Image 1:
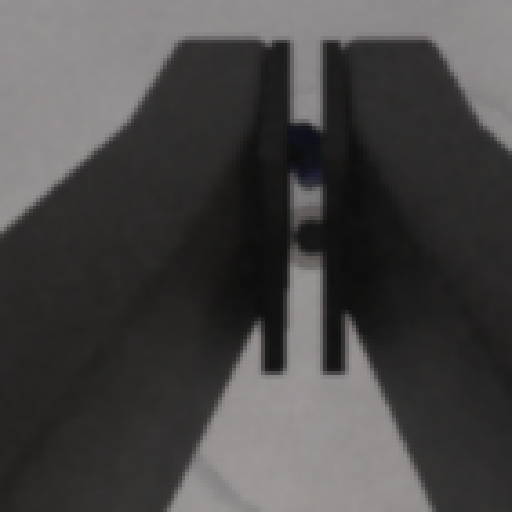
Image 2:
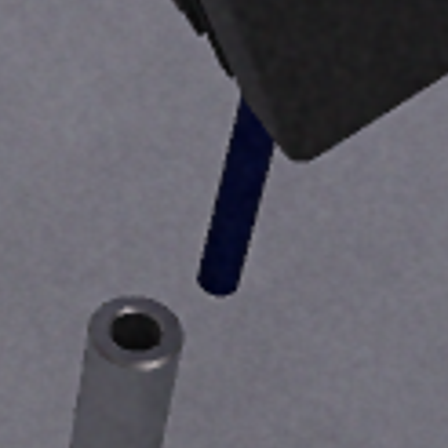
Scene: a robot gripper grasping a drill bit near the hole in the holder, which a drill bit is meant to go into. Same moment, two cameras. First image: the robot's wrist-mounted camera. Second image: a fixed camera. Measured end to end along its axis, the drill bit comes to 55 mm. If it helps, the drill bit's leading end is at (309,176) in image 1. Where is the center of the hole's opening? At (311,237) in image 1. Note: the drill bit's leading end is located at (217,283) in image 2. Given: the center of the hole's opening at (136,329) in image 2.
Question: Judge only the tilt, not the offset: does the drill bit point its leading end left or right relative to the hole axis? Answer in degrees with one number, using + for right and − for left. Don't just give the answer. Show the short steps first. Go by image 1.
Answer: Leading end at (309,176)
50 mm back along its center line: (304,142)
If it were straight, that would be at (310,164)
The difference has a component of 5.6 px left
At about 11.46 px/mm, that's 5.6 / 11.46 = 0.5 mm
Its back end leans asin(0.5 / 50) = 1° that way, so its leading end points right
Answer: 1
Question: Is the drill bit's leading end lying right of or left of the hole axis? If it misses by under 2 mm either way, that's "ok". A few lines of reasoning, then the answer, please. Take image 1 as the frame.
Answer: Leading end at (309,176), hole at (311,237)
Gap along the axis ≈ 2.2 mm
Pushed straight in, it lands at (309,176)
Its miss has a component of 2.3 px left
Scale that way ≈ 7.96 px/mm
Offset = 2.3 / 7.96 = 0.3 mm
Answer: ok
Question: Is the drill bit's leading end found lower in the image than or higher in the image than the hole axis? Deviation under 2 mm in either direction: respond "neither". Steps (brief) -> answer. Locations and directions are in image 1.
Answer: Leading end at (309,176), hole at (311,237)
Gap along the axis ≈ 2.2 mm
Pushed straight in, it lands at (309,176)
Its miss has a component of 60.5 px up in the image
Scale that way ≈ 7.99 px/mm
Offset = 60.5 / 7.99 = 7.6 mm
Answer: higher
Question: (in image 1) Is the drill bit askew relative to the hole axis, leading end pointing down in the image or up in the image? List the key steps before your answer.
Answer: Leading end at (309,176)
50 mm back along its center line: (304,142)
If it were straight, that would be at (310,164)
The difference has a component of 21.8 px up in the image
At about 11.44 px/mm, that's 21.8 / 11.44 = 1.9 mm
Its back end leans asin(1.9 / 50) = 2° that way, so its leading end points down in the image
Answer: down
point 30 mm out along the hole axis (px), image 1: (312,244)
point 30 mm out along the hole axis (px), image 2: (182,73)
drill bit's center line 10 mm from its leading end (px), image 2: (237,201)
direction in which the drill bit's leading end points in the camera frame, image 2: [-0.05, 0.59, 0.81]
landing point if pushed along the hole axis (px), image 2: (213,300)
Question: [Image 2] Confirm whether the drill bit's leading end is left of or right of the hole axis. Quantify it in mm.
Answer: 5.9 mm right
